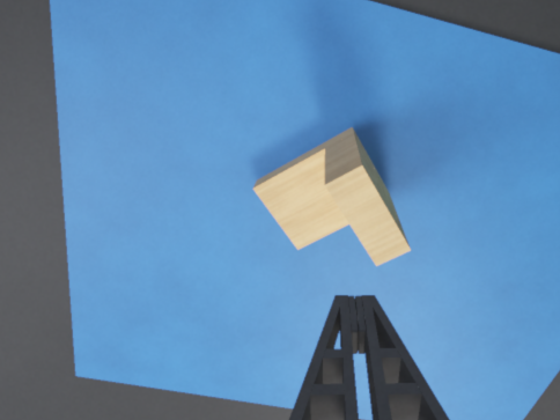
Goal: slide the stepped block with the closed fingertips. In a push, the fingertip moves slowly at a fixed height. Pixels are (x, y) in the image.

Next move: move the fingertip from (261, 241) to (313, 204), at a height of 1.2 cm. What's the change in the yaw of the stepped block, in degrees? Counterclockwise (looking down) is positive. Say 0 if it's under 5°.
0
